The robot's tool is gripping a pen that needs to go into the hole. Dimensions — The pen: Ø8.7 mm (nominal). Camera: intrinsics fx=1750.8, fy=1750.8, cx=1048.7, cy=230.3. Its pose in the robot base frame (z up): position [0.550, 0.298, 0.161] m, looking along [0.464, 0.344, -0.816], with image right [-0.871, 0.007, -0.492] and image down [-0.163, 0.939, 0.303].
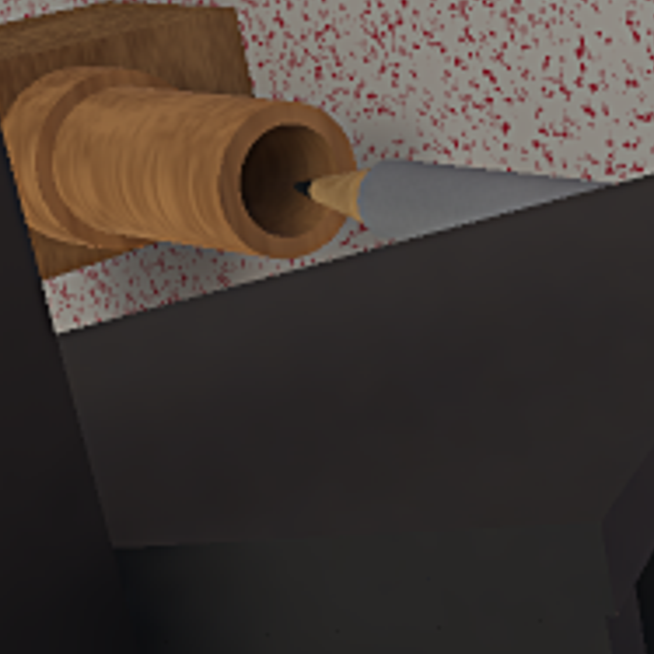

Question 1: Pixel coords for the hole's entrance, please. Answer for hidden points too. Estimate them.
(290, 180)

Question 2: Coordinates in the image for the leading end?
(297, 186)

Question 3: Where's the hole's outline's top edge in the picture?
(298, 124)

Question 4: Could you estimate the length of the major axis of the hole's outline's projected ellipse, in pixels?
114 px

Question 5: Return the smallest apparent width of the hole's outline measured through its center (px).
98 px

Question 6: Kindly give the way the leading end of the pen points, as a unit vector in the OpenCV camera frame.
[-0.87, -0.10, 0.49]

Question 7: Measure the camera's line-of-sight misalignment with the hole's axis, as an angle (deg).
37.4 degrees

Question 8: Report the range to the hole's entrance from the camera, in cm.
21.6 cm

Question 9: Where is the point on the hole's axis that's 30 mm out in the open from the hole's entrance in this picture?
(478, 204)

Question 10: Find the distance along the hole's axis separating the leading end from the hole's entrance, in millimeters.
2.5 mm

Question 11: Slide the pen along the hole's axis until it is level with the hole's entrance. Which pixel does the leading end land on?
(282, 184)

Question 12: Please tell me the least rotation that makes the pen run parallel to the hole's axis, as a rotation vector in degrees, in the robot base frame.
[0, 0, 0]

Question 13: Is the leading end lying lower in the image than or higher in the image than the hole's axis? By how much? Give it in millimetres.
Lower, 0.6 mm

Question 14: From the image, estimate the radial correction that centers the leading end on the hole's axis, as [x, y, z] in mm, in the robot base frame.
[0.0, -0.2, -1.1]
